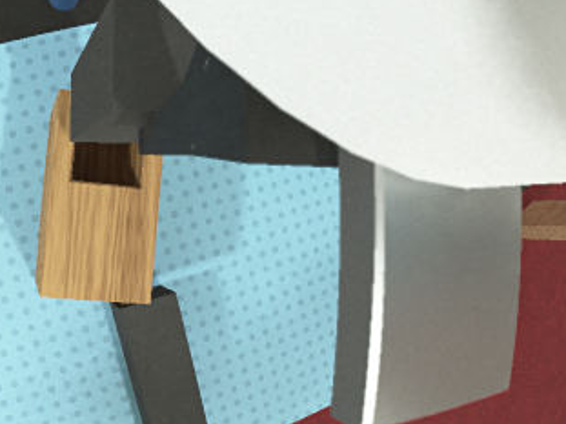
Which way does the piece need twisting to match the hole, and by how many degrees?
Clockwise, 5°
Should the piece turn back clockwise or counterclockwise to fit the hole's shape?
clockwise
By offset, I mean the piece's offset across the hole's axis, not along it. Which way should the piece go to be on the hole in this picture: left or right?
right
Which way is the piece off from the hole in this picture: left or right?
left
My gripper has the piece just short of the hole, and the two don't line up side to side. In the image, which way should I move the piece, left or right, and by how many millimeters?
Right, 2.5 mm
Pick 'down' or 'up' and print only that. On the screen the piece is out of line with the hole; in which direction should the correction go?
down
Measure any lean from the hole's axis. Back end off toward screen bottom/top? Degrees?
Toward screen bottom, 4°
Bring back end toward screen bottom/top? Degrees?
Toward screen top, 4°
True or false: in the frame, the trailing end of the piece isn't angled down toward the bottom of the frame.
False
